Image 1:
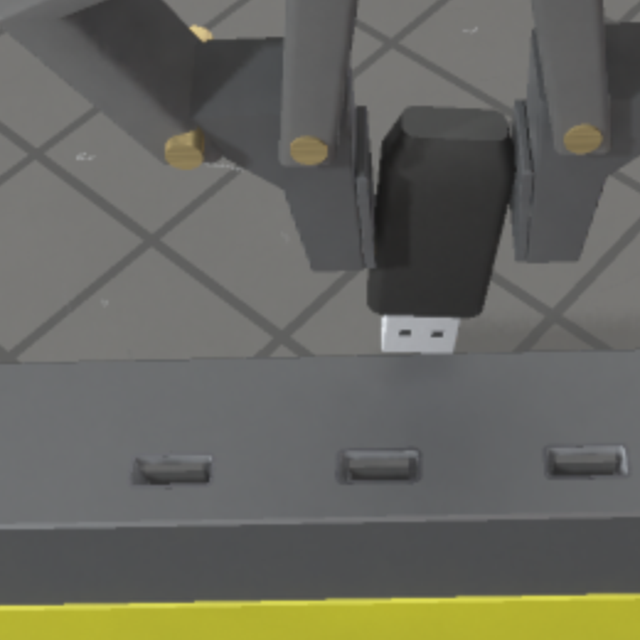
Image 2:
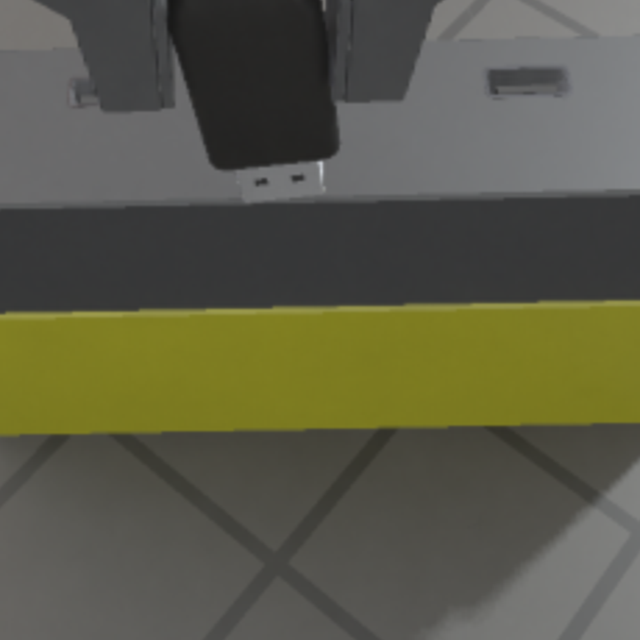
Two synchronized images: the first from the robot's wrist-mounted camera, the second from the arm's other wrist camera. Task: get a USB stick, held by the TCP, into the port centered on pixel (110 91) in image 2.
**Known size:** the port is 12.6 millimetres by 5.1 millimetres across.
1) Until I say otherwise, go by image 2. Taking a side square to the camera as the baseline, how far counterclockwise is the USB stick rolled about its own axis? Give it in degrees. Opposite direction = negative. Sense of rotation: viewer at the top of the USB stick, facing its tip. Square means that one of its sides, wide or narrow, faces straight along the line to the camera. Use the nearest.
-7.0
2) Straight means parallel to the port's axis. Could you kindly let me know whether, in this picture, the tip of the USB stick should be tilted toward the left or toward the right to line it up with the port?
The tip should be tilted toward the left.
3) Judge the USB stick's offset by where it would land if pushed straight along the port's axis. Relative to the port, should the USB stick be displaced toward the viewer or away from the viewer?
Away from the viewer
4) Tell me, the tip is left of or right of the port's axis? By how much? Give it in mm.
right, 25.4 mm
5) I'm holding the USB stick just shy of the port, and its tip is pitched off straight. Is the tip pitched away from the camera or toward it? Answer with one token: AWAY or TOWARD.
AWAY
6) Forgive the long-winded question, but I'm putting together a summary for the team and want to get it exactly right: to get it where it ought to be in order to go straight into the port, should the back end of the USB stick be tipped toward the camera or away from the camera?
Away
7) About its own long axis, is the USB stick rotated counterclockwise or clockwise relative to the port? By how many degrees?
counterclockwise, 1.3°
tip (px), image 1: (417, 342)
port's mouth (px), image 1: (586, 461)
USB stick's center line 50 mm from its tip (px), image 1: (454, 123)
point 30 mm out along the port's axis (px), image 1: (608, 362)
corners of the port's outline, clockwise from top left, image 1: (546, 448), (624, 446), (628, 475), (548, 476)
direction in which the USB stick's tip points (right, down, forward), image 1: [-0.10, 0.58, 0.81]
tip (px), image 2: (283, 186)
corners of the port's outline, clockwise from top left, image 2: (72, 79), (150, 77), (149, 103), (70, 104)
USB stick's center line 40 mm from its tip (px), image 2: (247, 21)
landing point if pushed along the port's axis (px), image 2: (282, 198)
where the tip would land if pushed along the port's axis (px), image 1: (417, 353)
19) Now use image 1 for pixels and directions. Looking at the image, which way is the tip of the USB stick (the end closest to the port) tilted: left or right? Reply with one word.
left
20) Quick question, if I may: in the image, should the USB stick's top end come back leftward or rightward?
It should come back 6.9° leftward.
